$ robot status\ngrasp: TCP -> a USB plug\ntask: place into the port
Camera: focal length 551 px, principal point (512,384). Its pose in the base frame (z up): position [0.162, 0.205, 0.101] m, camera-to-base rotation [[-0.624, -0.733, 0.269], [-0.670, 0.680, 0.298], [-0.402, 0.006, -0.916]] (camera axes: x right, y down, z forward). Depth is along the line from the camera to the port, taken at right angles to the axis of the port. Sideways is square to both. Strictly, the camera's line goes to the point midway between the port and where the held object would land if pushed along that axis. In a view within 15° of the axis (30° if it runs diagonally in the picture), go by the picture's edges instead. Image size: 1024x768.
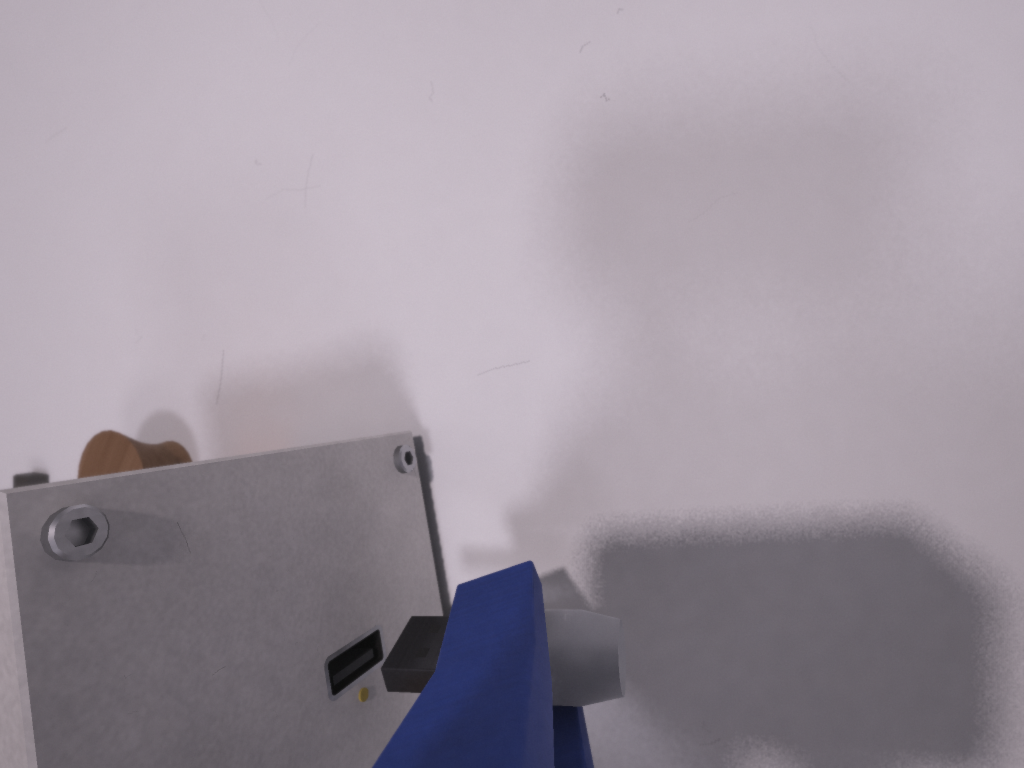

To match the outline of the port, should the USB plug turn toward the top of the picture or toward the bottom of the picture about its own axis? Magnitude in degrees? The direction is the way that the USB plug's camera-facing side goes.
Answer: Up, 17 degrees

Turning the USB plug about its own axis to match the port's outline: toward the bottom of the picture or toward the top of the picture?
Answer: Up

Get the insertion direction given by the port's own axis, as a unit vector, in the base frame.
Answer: [0.52, 0.85, 0.00]

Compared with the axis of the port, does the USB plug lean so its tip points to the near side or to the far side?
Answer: Near side

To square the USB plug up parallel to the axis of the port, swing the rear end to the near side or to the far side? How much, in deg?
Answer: Near side, 10 degrees

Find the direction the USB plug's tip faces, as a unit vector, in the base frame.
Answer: [0.59, 0.79, 0.15]

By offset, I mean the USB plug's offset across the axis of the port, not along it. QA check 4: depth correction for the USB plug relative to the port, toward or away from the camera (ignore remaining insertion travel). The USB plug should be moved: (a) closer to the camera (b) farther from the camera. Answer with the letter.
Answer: a

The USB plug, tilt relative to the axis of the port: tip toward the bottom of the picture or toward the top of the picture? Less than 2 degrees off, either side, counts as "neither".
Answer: neither

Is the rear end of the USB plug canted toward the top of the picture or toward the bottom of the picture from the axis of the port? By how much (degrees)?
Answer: Down, 1 degree

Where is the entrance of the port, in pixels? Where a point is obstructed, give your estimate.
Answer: (357,660)

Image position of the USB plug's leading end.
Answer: (399,651)

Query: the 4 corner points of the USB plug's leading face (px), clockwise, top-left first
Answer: (410,615), (416,637), (386,692), (379,668)

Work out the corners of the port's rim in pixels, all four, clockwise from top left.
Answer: (326,662), (379,628), (383,658), (332,697)

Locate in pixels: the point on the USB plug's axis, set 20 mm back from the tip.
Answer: (518,654)

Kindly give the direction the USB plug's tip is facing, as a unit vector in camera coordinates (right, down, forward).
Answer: [-0.96, 0.11, 0.26]

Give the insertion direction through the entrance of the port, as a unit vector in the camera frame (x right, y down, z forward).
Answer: [-0.90, 0.20, 0.40]

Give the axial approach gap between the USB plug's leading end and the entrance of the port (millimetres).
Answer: 5.9 mm

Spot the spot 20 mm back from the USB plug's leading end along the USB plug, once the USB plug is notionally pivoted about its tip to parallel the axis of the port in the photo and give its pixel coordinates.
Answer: (510,651)

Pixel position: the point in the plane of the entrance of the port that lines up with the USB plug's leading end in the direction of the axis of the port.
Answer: (370,651)
